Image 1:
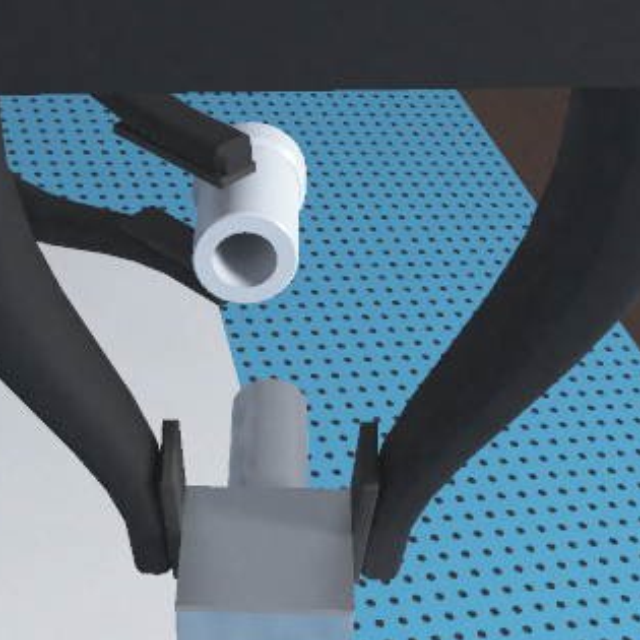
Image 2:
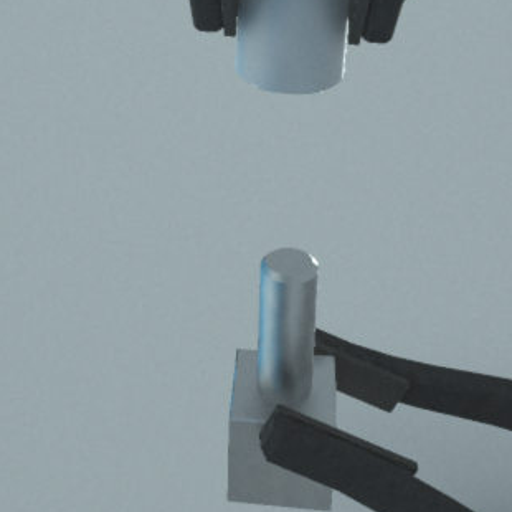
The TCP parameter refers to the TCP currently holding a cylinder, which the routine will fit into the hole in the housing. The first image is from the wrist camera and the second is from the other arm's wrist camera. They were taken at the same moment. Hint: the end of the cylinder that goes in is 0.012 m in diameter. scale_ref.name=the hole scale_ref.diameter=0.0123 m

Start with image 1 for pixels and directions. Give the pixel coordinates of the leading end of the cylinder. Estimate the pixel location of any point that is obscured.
(269, 404)
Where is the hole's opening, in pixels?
(244, 260)
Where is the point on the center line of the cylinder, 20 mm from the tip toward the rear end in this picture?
(267, 486)
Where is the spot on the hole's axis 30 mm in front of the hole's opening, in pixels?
(239, 357)
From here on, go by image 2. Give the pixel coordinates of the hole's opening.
(289, 71)
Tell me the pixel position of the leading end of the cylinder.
(289, 261)
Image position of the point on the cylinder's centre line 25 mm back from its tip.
(285, 358)
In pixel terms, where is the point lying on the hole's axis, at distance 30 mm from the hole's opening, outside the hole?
(280, 209)
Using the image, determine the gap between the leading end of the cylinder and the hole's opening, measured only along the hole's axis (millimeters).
45.7
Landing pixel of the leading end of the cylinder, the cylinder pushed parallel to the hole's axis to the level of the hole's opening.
(303, 60)
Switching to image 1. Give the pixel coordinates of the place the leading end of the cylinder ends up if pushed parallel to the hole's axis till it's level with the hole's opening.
(273, 248)
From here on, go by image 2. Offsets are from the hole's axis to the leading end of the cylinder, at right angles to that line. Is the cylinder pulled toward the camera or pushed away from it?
pushed
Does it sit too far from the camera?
Yes.
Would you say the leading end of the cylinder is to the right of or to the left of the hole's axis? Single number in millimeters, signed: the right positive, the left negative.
2.6
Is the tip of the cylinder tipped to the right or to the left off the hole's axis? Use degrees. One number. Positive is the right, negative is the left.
-1
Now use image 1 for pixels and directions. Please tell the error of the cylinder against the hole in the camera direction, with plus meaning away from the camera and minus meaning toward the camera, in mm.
-2.7 mm
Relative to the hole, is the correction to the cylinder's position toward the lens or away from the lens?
Away from the lens
